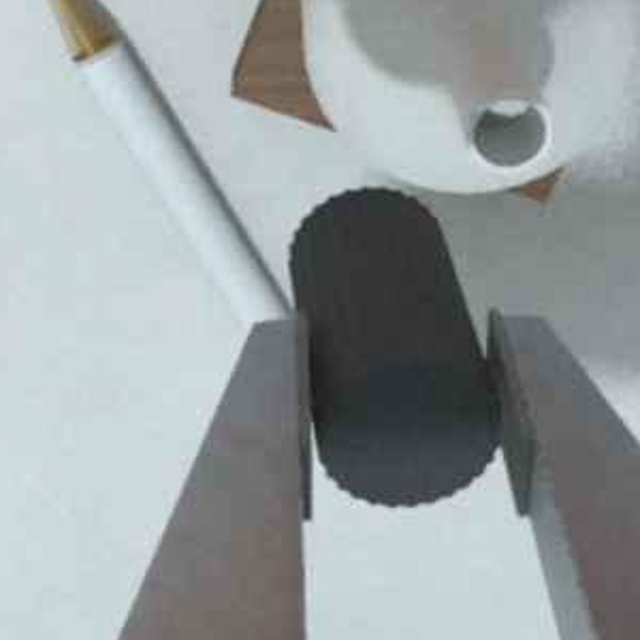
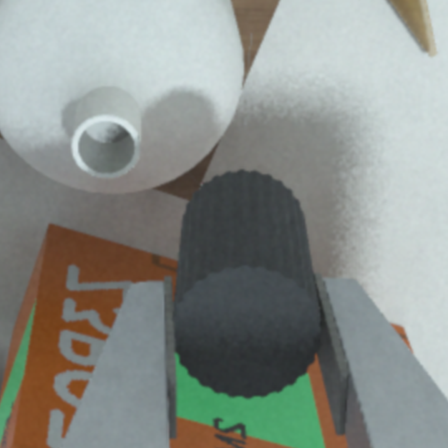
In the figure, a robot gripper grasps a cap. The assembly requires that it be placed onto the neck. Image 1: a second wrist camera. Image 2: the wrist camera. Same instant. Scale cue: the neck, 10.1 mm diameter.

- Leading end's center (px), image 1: (366, 254)
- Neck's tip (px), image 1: (509, 134)
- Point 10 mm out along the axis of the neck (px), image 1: (523, 171)
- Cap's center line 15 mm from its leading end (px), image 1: (388, 346)
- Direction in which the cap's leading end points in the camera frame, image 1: [-0.09, -0.52, 0.85]
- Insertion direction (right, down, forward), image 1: [-0.02, -0.46, 0.89]
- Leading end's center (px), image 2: (243, 227)
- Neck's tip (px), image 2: (106, 147)
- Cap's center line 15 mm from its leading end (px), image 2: (244, 280)
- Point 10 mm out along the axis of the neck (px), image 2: (104, 176)
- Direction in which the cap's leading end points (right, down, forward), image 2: [0.05, -0.39, 0.92]
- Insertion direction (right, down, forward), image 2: [-0.02, -0.45, 0.89]
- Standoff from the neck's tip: 27.0 mm
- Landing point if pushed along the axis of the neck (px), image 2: (228, 141)
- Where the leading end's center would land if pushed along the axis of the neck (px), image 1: (352, 141)
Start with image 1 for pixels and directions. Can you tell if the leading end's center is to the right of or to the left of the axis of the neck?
Left
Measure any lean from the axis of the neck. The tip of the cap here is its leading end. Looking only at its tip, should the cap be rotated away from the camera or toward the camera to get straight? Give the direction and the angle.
Away from the camera, 5°
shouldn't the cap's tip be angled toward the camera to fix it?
no
